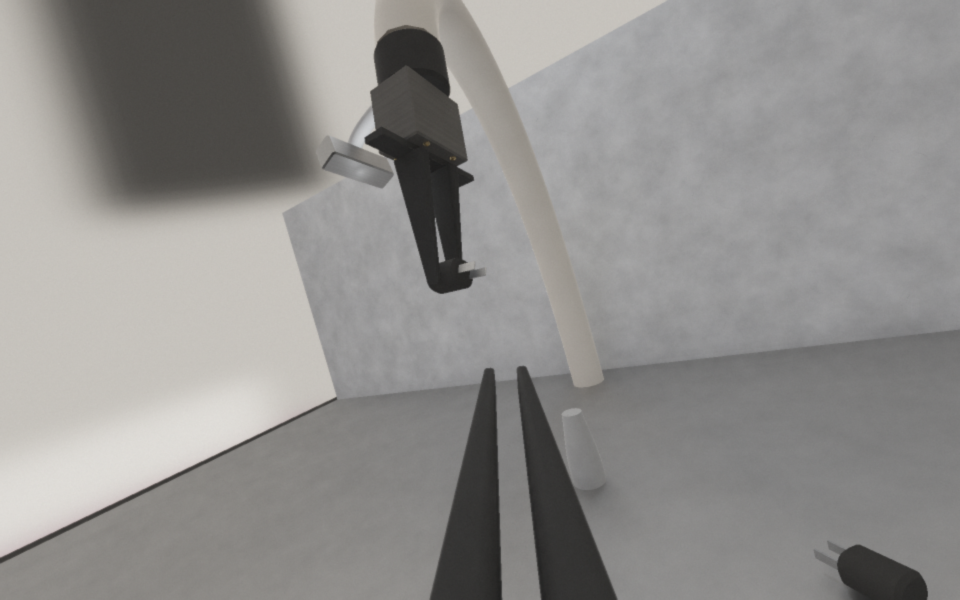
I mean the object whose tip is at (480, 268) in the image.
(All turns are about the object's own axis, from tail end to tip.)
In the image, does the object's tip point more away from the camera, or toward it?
Toward
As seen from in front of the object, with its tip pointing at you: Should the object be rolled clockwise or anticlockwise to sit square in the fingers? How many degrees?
Anticlockwise, 16°
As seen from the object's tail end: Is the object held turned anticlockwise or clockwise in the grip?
Anticlockwise
